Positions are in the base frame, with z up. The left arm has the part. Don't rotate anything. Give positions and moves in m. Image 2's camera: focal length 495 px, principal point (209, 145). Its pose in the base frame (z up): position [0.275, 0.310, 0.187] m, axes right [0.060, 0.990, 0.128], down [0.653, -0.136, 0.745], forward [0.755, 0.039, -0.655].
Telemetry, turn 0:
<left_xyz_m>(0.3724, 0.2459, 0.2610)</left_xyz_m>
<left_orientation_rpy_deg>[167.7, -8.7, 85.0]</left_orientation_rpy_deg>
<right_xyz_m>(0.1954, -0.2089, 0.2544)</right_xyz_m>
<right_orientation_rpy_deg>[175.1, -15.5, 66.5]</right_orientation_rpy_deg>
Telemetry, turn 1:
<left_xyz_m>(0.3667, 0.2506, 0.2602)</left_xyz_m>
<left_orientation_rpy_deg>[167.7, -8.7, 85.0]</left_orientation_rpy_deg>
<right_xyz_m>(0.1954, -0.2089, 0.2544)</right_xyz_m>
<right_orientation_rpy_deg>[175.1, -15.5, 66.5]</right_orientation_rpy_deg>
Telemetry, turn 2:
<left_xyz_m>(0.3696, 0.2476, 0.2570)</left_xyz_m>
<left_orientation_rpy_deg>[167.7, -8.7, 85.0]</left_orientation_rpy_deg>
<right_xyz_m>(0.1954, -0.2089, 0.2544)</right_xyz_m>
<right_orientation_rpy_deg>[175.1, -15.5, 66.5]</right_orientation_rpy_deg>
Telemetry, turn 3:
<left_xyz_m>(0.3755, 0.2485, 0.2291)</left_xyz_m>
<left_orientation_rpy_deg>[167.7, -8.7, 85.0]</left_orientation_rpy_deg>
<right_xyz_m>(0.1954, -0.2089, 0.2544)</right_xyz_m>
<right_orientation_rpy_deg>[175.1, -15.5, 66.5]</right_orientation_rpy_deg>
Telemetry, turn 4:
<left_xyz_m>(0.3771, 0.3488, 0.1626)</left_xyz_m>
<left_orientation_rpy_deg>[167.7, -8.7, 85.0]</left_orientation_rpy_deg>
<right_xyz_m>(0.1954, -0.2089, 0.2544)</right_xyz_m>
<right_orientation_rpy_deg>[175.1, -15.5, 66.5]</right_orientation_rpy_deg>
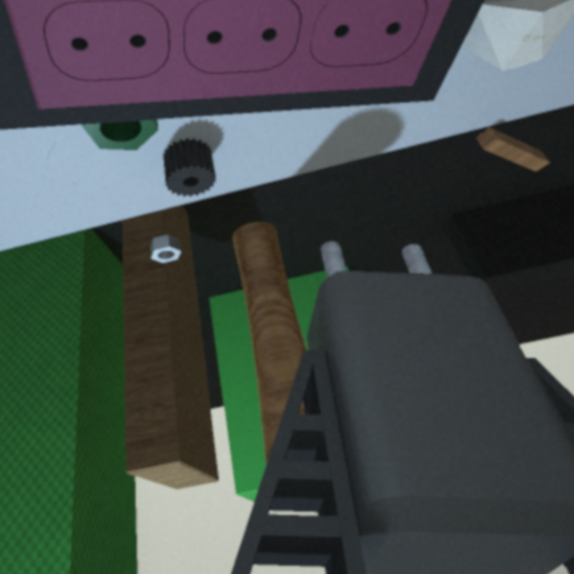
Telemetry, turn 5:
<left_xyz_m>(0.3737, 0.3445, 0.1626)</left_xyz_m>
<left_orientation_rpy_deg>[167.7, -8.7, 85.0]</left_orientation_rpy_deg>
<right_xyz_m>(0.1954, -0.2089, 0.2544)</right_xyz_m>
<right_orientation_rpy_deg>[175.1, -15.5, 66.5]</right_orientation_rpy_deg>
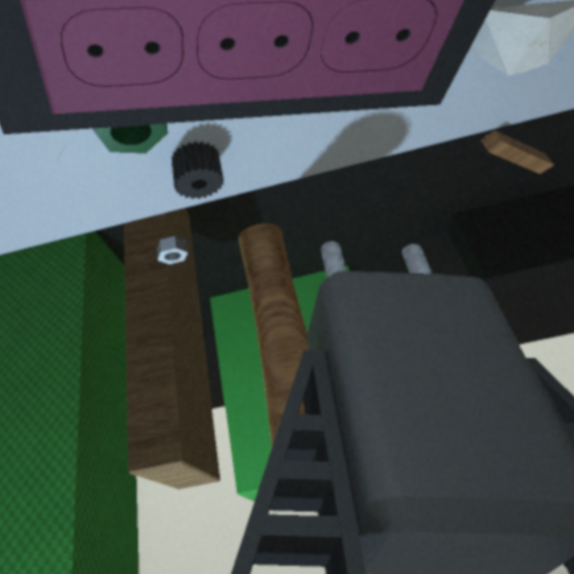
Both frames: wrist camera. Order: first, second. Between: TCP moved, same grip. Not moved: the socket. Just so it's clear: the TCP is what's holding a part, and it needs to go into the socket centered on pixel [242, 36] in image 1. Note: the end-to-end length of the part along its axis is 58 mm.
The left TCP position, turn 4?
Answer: (0.3771, 0.3488, 0.1626)

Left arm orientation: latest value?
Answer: [167.7, -8.7, 85.0]
